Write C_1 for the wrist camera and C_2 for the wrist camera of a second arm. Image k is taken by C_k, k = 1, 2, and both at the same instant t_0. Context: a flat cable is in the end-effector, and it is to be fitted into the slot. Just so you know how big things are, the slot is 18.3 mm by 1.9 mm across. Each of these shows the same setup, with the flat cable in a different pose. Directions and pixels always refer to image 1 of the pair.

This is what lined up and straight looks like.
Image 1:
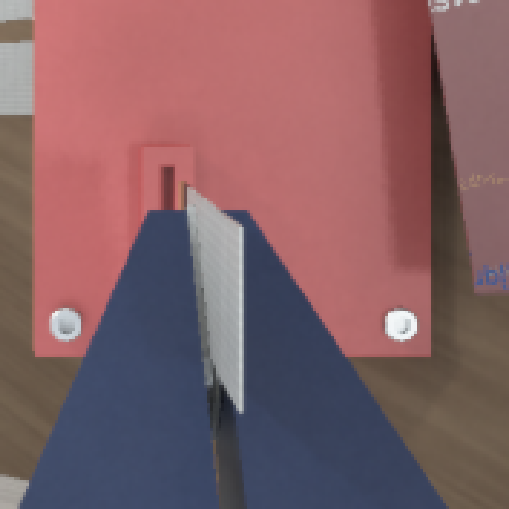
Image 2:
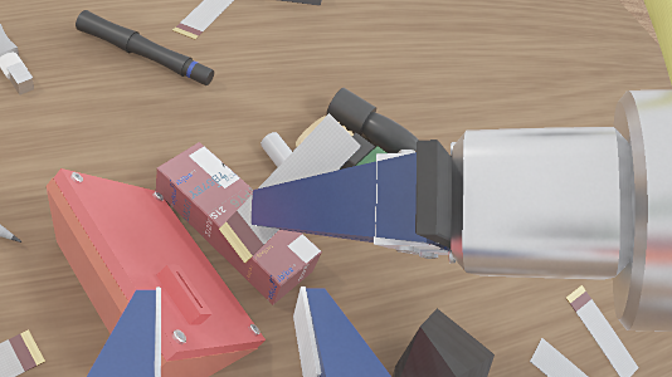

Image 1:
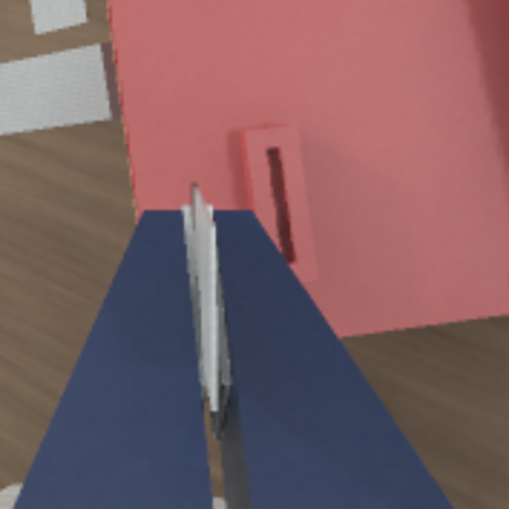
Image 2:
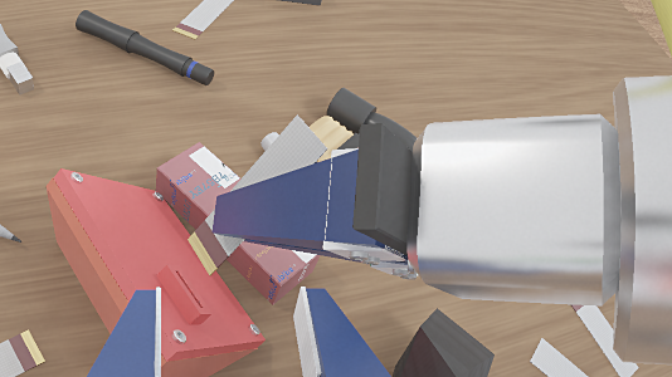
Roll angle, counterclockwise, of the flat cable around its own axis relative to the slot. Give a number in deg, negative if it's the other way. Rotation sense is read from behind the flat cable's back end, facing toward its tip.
-8
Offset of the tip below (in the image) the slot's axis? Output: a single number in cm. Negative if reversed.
0.35
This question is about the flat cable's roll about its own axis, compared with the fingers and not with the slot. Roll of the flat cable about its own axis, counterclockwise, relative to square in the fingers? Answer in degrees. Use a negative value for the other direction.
0
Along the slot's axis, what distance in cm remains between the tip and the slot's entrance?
1.83 cm
